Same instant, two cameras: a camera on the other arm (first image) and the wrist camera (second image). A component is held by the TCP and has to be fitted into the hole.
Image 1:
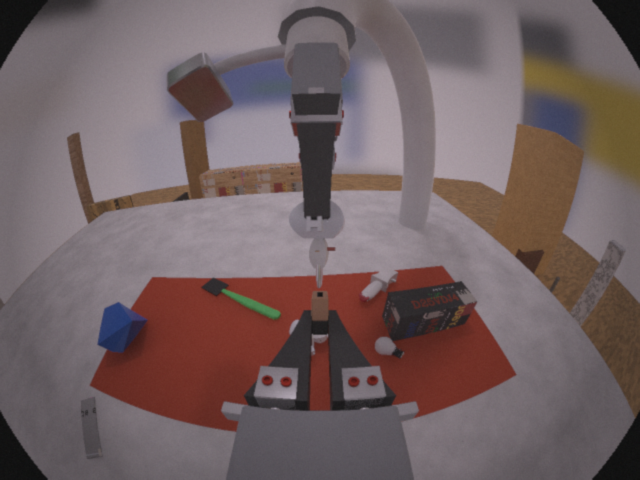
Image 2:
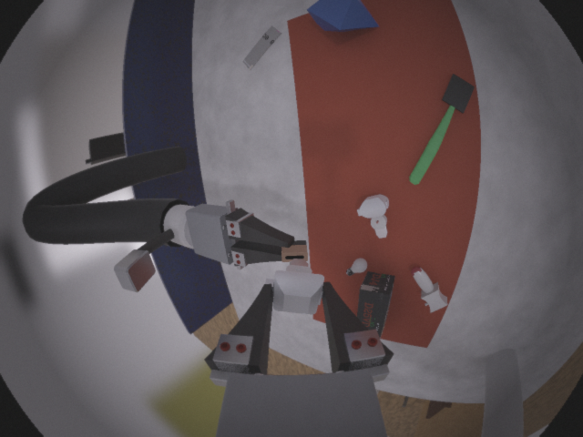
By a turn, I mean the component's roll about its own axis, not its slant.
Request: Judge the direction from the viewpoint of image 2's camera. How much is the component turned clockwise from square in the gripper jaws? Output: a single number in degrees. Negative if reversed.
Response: +7
